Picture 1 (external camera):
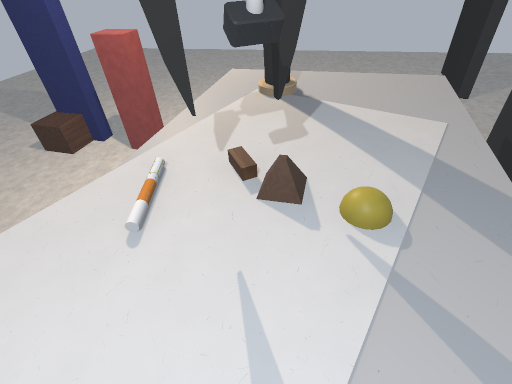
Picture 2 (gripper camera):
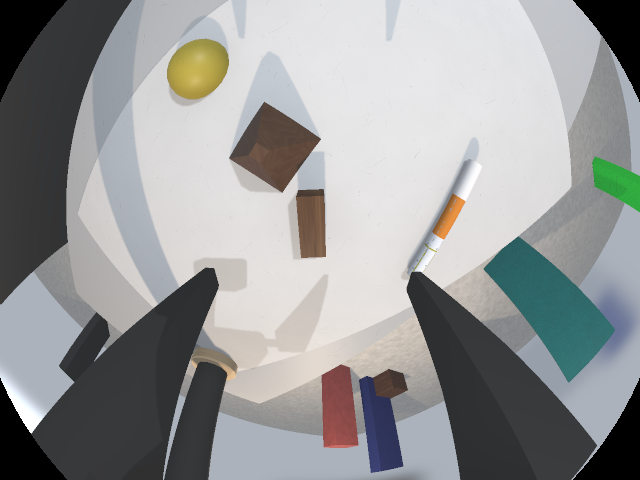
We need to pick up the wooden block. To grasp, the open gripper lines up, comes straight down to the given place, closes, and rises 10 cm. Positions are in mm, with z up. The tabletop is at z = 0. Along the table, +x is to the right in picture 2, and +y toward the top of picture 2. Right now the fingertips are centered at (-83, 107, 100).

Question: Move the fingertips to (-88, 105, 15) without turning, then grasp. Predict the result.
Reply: It's held firmly, and lifts cleanly.
